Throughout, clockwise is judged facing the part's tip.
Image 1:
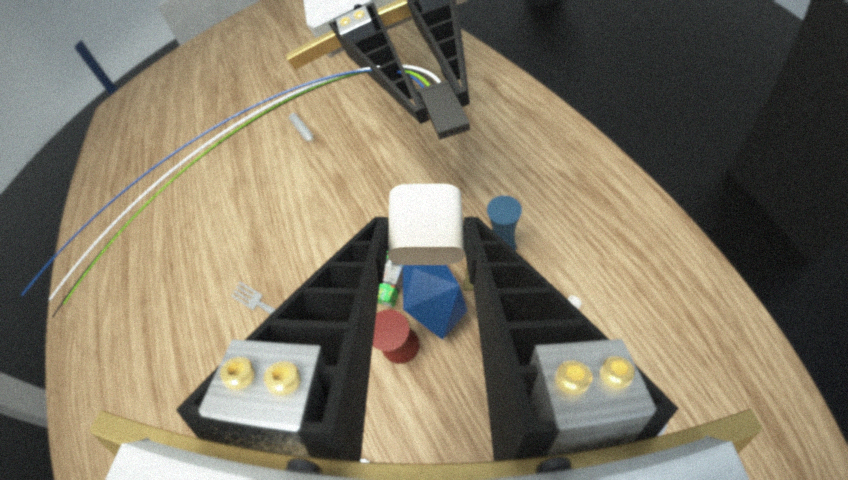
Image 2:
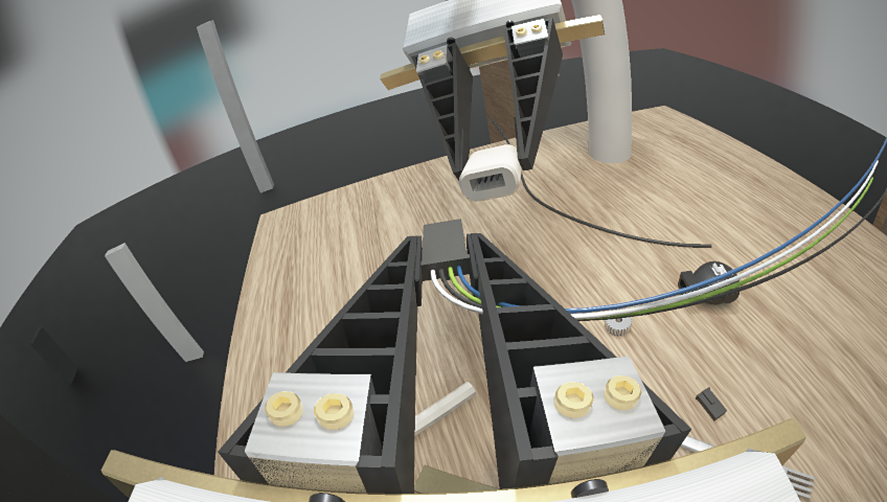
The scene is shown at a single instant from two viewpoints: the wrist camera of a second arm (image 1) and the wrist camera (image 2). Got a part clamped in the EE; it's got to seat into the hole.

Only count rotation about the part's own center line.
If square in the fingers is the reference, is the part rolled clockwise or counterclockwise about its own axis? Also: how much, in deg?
7° clockwise
